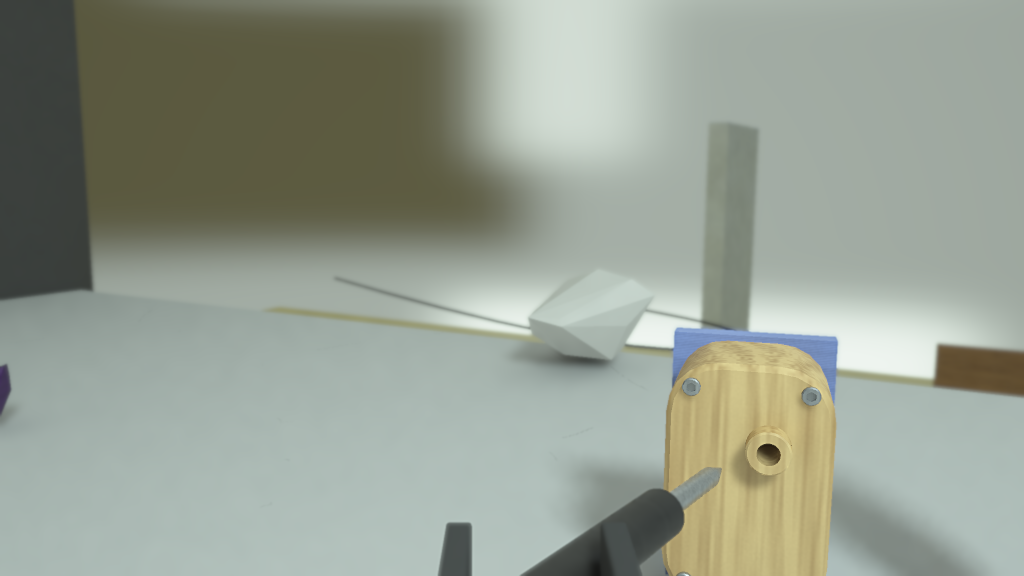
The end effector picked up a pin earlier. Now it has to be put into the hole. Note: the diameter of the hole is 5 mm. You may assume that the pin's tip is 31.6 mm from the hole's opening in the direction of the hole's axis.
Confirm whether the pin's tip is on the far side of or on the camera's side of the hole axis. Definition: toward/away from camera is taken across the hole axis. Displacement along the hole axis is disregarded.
Camera's side
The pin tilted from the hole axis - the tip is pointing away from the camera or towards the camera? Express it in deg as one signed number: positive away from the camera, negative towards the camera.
0.8
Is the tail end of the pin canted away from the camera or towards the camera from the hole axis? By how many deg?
Towards, 0.8°
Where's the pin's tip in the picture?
(720, 469)
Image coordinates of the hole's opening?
(768, 454)
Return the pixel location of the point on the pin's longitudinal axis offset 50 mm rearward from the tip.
(580, 572)
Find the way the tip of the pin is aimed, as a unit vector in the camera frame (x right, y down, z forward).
[0.57, -0.10, 0.82]
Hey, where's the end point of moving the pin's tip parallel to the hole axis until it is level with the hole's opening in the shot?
(728, 419)
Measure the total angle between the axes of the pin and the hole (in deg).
17.5°
